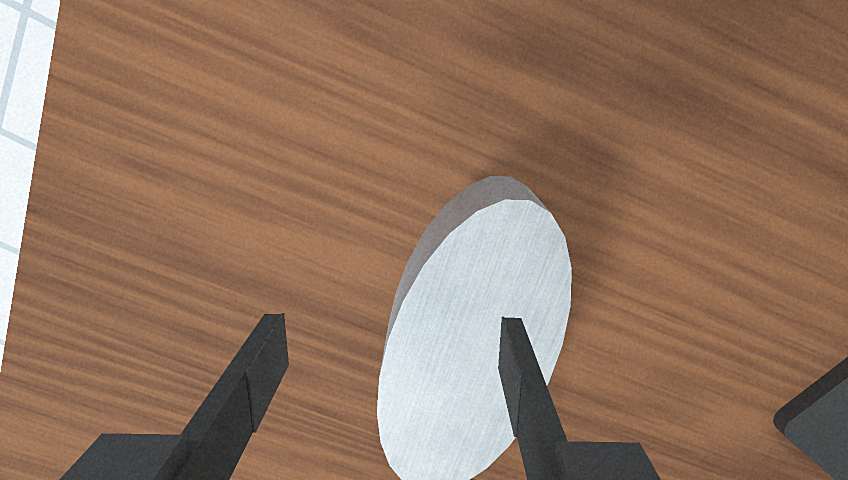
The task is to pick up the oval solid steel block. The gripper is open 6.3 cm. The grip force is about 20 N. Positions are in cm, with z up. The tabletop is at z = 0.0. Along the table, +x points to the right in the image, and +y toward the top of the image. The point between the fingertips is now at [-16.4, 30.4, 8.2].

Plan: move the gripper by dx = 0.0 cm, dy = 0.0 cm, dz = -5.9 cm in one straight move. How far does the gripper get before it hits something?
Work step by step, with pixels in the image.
Path of the gripper's tip: [393, 341] to [403, 266]
Height above the table: 8.2 cm to 2.3 cm
After 4.0 cm, a finger hits the oval solid steel block at [485, 307].
Answer: About 4.0 cm
